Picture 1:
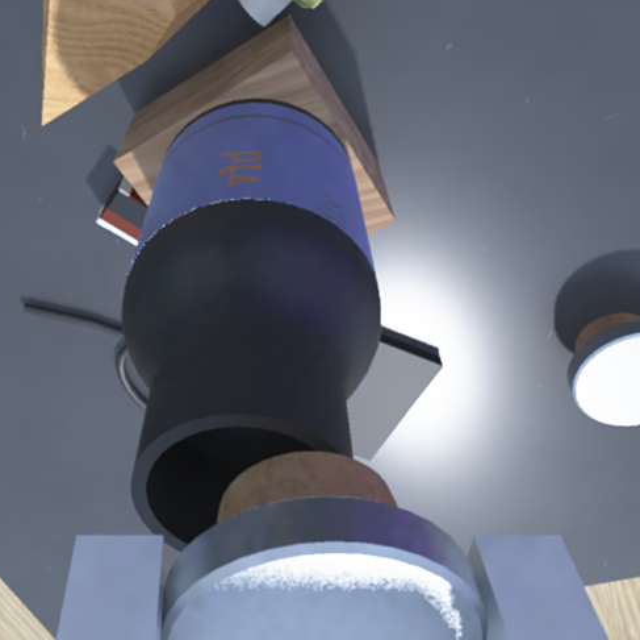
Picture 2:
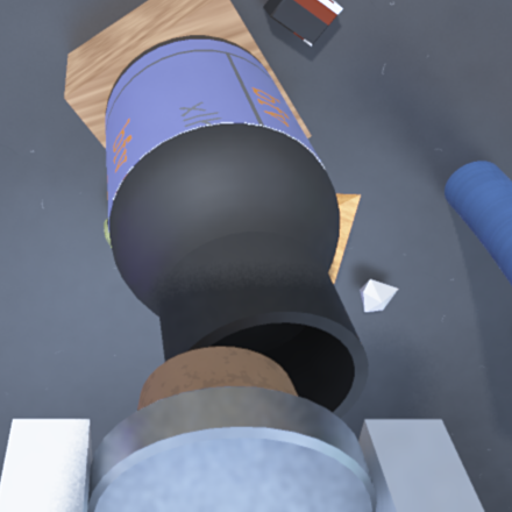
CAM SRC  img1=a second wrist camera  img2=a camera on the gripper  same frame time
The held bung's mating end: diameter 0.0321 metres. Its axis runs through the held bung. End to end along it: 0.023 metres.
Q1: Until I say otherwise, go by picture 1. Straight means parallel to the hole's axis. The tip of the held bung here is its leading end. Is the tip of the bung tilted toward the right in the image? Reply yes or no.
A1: no

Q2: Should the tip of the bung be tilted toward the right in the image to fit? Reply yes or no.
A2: yes

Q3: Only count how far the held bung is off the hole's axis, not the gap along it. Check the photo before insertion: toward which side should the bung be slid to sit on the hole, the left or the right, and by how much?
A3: The left, 10.5 mm

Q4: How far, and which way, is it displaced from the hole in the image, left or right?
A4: 10.5 mm right

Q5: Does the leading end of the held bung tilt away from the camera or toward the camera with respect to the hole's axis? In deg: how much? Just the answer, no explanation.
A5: 0.0°

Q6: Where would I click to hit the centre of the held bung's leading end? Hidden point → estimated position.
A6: [306, 512]

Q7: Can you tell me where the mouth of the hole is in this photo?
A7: [243, 497]

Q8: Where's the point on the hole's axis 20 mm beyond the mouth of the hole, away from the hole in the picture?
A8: [238, 610]

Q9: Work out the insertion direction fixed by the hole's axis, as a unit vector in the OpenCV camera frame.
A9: [0.06, -0.52, 0.85]

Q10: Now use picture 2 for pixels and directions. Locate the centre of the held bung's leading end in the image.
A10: [216, 400]

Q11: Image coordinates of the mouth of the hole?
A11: [268, 385]

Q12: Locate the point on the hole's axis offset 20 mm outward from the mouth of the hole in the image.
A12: [297, 485]

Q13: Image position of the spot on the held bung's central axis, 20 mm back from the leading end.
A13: [229, 505]

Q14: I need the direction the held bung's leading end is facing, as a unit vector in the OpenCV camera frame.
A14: [0.00, -0.52, 0.85]

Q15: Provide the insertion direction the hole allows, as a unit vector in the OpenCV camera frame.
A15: [-0.06, -0.52, 0.85]

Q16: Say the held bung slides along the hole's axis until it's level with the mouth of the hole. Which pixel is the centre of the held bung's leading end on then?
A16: [213, 389]

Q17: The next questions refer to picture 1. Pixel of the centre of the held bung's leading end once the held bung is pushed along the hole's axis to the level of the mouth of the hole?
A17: [305, 499]
